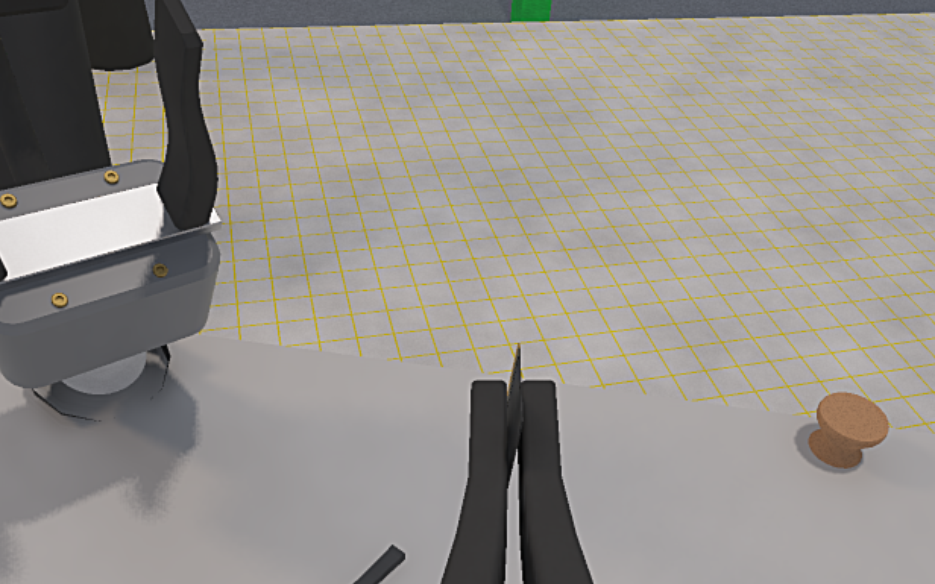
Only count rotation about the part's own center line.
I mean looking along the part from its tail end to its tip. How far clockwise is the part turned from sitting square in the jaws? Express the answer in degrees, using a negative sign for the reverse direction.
12
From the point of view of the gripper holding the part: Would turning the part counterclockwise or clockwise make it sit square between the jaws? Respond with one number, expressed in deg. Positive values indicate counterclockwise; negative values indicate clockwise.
12
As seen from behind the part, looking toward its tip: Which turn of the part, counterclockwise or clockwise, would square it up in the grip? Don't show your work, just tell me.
counterclockwise
